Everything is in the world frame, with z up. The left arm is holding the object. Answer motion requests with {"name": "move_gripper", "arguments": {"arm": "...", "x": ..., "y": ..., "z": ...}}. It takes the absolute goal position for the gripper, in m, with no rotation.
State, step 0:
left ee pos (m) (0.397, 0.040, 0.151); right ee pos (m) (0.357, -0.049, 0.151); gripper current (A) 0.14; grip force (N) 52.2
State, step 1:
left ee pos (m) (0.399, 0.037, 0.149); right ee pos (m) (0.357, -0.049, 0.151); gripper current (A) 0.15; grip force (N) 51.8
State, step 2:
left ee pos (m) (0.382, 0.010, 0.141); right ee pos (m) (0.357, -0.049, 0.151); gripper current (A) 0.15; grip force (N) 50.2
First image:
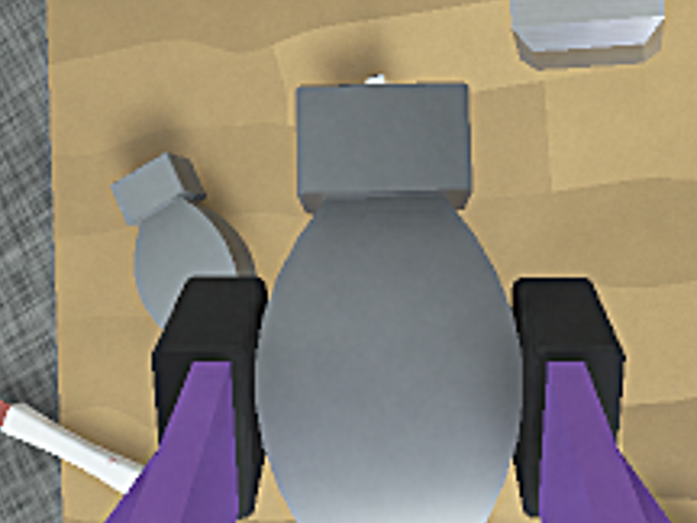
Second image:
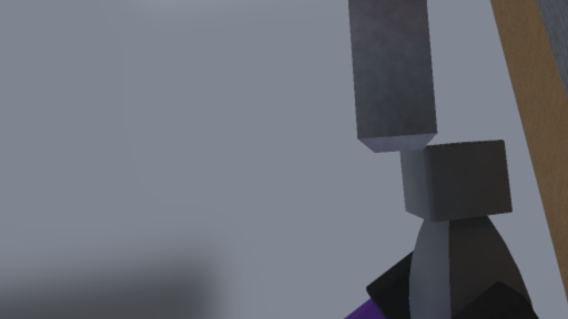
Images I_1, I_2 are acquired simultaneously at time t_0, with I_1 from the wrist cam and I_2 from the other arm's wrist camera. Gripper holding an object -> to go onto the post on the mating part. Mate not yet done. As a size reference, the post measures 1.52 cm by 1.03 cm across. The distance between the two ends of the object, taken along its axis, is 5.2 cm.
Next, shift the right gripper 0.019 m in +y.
{"name": "move_gripper", "arguments": {"arm": "right", "x": 0.357, "y": -0.030, "z": 0.151}}
